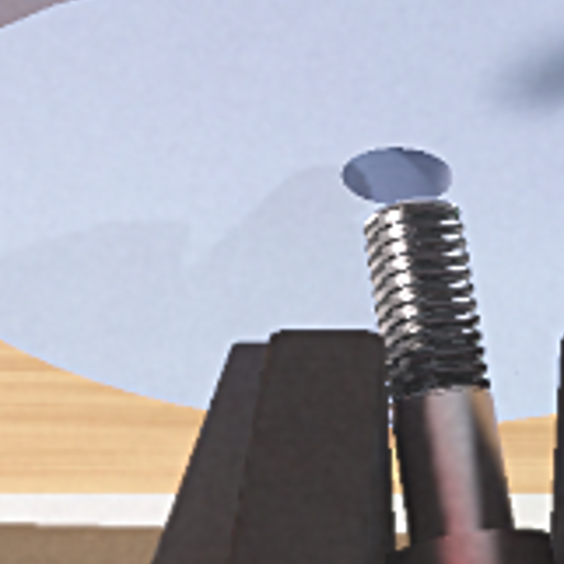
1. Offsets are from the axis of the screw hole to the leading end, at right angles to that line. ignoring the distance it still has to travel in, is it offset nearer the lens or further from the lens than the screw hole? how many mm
nearer the lens, 7 mm
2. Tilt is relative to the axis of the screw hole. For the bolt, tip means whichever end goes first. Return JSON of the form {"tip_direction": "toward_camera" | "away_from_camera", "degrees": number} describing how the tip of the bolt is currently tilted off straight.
{"tip_direction": "toward_camera", "degrees": 5}
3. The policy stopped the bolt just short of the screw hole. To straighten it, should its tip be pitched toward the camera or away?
Its tip should be pitched away from the camera.
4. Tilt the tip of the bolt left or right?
Right
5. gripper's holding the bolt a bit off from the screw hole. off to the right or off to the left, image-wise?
to the right
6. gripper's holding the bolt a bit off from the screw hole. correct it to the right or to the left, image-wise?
to the left
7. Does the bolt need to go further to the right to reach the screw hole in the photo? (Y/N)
N
